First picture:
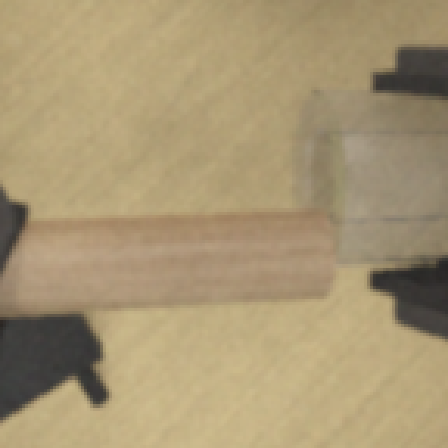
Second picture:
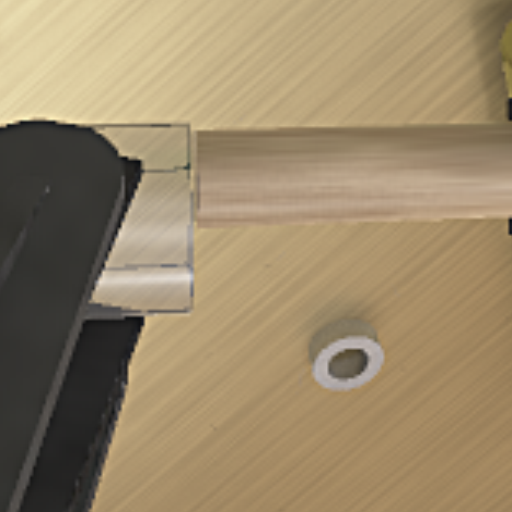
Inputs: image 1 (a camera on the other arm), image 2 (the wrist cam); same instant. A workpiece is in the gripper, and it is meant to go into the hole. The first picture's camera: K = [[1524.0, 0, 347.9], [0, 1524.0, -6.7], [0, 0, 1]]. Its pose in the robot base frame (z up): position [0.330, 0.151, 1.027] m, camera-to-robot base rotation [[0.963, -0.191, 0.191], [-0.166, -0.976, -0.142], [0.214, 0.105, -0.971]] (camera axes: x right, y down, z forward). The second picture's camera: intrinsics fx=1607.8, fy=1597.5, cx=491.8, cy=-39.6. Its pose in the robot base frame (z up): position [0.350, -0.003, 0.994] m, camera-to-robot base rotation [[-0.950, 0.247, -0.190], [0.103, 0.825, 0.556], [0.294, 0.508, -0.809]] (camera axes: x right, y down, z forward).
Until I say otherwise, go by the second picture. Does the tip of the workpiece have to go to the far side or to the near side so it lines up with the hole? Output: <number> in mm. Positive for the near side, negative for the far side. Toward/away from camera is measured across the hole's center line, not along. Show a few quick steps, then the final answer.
The second picture: tip at (196, 179), hole at (190, 216)
The first picture: tip at (321, 253), hole at (318, 178)
Let g be the gap along the axis, d the offset away from the second picture's camera, and s the offset downward in the second picture
s ≈ -3.8 mm
In the second picture it looks 0.6 mm out along the axis: 1.0 g - 0.02 d = 0.6
In the first picture it looks 8.2 mm across the axis (down is positive): -0.79 d - 0.61 s = 8.2
Solving: g = 0.5 mm, d = -7.4 mm
Answer: -7.4
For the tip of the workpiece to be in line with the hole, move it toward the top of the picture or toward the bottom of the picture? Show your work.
Tip at (196, 179), hole at (190, 216)
Gap along the axis ≈ 0.4 mm
Pushed straight in, it lands at (192, 179)
Its miss has a component of 37.4 px toward the top of the picture
Scale that way ≈ 9.95 px/mm
Offset = 37.4 / 9.95 = 3.8 mm
Answer: down
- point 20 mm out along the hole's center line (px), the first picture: (140, 183)
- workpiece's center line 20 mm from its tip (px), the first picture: (140, 261)
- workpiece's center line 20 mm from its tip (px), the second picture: (396, 172)
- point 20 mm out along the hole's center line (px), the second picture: (383, 209)
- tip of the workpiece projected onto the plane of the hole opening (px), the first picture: (324, 252)
